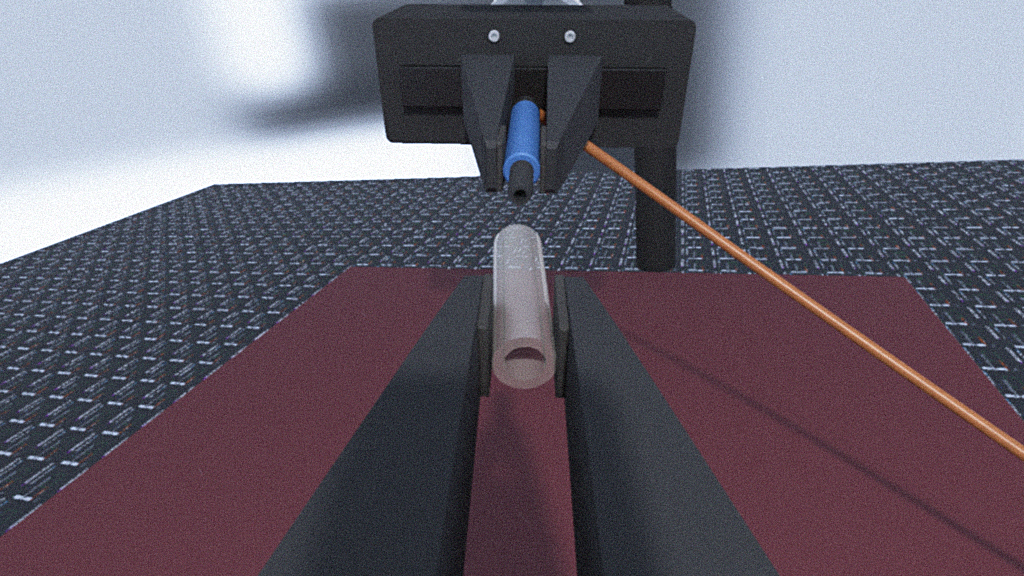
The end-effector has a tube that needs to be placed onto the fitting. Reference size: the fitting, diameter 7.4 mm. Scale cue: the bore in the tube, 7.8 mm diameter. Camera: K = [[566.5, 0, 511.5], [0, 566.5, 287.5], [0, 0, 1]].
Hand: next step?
Swing the tube's back end 3 deg to the left, pivoting on its leading end. Move the tube 4.9 mm nearer to the camera. Then push it straight on.

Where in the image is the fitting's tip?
(520, 195)

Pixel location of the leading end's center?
(517, 245)

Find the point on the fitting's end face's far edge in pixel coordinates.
(519, 205)

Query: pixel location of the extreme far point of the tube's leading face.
(516, 266)

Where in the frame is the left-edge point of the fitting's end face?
(509, 195)

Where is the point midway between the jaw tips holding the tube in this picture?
(523, 307)

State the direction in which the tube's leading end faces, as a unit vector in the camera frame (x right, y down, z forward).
[-0.02, -0.52, 0.85]

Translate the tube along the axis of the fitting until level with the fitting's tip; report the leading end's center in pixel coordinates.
(519, 212)

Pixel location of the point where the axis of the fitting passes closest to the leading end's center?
(518, 227)

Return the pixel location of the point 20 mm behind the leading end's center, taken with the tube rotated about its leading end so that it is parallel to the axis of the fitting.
(514, 287)

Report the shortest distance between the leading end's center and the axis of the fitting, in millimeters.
4.9
